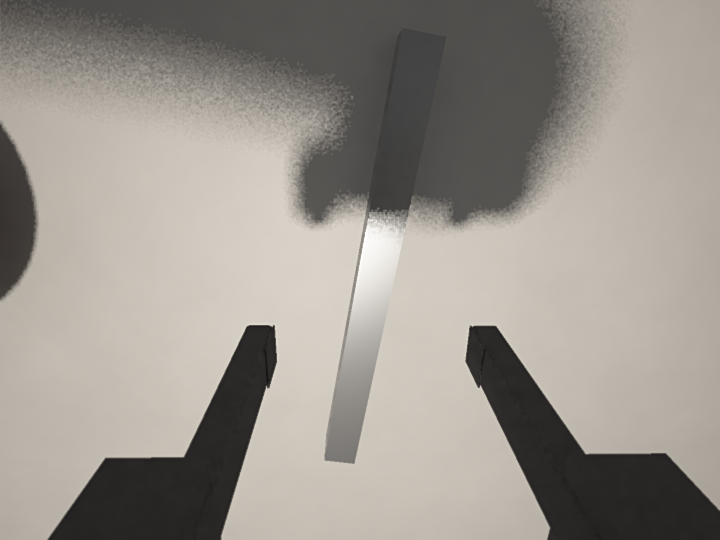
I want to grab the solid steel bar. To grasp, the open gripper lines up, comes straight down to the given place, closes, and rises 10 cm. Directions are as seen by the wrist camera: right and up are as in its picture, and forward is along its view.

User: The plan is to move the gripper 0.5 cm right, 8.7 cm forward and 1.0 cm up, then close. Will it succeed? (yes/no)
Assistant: no

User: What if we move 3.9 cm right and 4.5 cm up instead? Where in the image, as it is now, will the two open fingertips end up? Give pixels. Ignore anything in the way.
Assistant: (396, 206) and (585, 208)

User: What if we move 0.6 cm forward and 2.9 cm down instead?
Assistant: (279, 424) and (462, 423)
